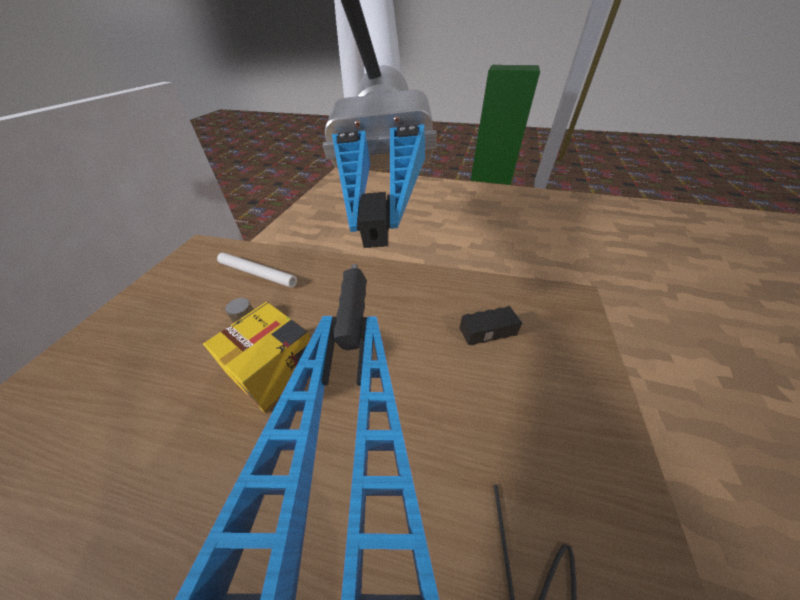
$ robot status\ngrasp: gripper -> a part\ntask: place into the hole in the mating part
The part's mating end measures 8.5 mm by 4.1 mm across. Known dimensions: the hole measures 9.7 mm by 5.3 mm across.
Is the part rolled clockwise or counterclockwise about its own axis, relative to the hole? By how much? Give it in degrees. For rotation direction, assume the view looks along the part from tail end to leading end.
Counterclockwise, 13.3 degrees

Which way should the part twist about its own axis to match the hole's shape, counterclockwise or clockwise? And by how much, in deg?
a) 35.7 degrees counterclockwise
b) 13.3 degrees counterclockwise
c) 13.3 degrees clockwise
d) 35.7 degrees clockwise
c

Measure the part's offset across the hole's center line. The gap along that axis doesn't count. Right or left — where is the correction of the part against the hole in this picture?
Right

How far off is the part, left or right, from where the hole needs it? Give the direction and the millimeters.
8.4 mm left

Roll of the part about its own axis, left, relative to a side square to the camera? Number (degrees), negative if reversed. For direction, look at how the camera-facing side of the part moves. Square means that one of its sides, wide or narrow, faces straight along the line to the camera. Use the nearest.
29.3

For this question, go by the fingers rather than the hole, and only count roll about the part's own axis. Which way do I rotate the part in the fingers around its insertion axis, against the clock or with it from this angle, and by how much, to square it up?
With the clock, 19.3°

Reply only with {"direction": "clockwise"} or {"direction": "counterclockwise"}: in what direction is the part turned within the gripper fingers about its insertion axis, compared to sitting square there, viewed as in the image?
{"direction": "counterclockwise"}

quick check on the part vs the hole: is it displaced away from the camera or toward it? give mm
away from the camera, 5.3 mm

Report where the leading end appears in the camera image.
x=356, y=269

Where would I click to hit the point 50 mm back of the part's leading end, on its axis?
x=347, y=342

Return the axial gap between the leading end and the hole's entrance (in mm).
27.1 mm

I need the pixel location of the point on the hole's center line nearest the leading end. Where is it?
x=371, y=264

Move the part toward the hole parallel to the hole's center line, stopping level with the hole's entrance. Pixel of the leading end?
x=359, y=239

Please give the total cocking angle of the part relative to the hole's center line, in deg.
0.0 degrees
